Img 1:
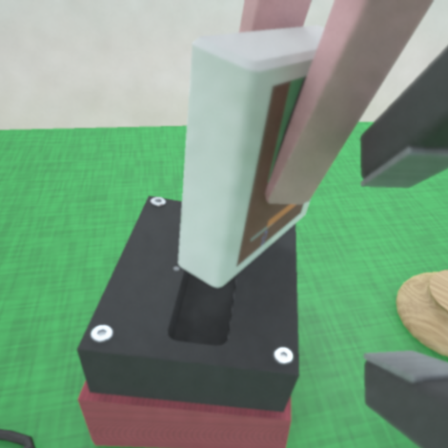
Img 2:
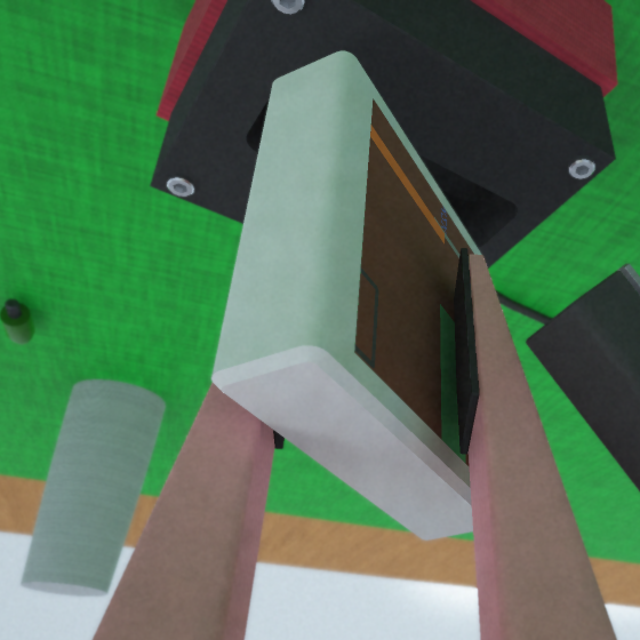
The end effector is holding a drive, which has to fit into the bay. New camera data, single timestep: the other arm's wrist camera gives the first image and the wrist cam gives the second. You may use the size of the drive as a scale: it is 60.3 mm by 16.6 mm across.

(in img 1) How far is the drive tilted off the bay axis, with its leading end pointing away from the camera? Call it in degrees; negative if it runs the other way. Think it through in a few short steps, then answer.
If it were straight, the drive would be seen about 52° from end-on
It's seen about 53° from end-on
Its rear end leans 53 - 52 = 1° farther from the camera, so its leading end points closer to the camera
Final answer: -1

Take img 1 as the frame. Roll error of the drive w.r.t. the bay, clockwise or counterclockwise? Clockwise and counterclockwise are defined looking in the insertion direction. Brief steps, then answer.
Across its leading end, its midline runs from (234, 228) to (266, 246)
Matched to the bay, that would run from (231, 233) to (268, 240)
So it's rolled about 30° clockwise
Final answer: Clockwise

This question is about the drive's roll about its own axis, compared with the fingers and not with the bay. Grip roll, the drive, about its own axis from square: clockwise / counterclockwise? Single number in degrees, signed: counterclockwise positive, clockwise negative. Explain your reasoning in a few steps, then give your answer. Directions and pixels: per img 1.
Across its leading end, its midline runs from (234, 228) to (266, 246)
Square in the fingers, that would run from (242, 225) to (258, 249)
So it's rolled about 31° counterclockwise
Final answer: +31

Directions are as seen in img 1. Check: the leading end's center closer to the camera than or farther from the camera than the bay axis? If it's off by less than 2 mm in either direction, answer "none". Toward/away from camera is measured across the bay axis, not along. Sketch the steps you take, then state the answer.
Img 1: leading end at (250, 237), bay at (210, 274)
Img 2: leading end at (392, 181), bay at (390, 178)
Let g be the gap along the axis, d the offset away from img 1's camera, and s the offset to the right in img 1
s ≈ 12.3 mm
In img 1 it looks 14.7 mm out along the axis: 0.71 g + 0.7 d - 0.04 s = 14.7
In img 2 it looks 0.6 mm out along the axis: 0.7 g - 0.35 d - 0.63 s = 0.6
Solving: g = 15.1 mm, d = 6.4 mm
Final answer: Farther

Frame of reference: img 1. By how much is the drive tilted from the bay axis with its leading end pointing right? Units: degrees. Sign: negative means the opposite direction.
-2

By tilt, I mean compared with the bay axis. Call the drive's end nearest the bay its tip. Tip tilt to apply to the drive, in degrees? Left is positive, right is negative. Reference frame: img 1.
-2°

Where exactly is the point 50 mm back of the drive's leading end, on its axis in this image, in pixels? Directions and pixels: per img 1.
(281, 93)

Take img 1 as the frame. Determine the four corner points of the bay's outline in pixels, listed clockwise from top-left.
(198, 219), (243, 227), (227, 347), (165, 339)

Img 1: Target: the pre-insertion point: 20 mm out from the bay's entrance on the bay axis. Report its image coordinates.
(214, 232)

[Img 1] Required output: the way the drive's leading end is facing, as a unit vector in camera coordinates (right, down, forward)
[-0.23, 0.70, 0.67]

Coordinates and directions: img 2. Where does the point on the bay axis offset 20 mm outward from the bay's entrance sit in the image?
(387, 245)

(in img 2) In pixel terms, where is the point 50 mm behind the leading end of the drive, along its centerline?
(382, 394)

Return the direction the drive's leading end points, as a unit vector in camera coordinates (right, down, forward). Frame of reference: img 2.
[-0.02, -0.80, 0.60]

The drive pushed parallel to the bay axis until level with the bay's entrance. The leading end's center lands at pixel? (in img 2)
(394, 130)

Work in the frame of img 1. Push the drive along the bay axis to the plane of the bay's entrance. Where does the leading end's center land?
(244, 267)
